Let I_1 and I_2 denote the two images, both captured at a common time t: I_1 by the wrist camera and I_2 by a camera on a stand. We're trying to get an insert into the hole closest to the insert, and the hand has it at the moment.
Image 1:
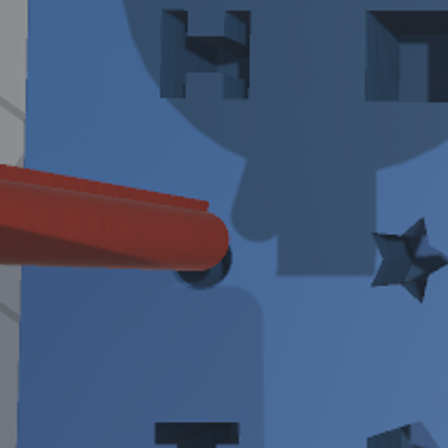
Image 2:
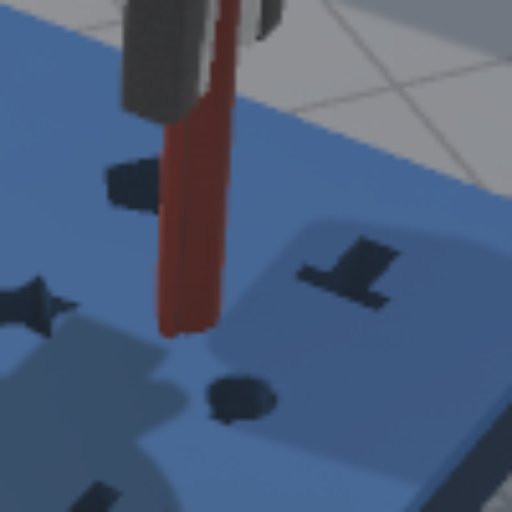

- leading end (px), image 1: (198, 240)
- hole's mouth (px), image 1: (200, 258)
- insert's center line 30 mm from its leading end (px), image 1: (62, 228)
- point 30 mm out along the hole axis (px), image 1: (79, 263)
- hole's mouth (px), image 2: (241, 395)
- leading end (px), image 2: (188, 312)
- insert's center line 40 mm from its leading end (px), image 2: (198, 118)
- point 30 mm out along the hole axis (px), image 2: (259, 251)
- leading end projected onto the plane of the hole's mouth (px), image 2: (180, 386)
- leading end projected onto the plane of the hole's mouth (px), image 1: (249, 240)

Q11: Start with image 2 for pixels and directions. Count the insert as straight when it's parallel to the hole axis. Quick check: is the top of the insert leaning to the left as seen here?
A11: Yes.

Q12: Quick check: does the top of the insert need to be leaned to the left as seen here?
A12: No.

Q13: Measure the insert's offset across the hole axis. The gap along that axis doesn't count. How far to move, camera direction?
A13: 1 mm toward the camera.

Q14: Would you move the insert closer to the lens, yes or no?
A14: Yes

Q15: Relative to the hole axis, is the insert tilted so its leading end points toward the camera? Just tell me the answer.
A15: no
